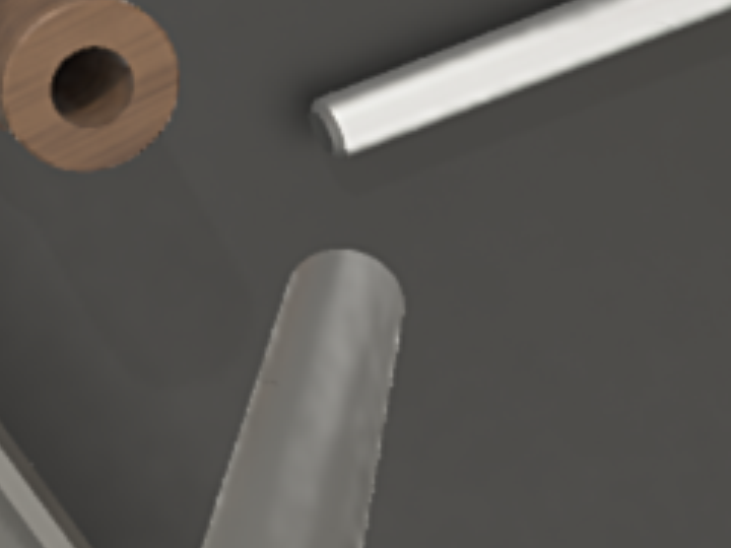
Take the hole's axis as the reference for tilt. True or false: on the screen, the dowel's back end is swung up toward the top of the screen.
False
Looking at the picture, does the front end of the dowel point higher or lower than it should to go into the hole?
higher
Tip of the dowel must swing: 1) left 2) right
1
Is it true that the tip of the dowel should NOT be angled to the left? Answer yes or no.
no
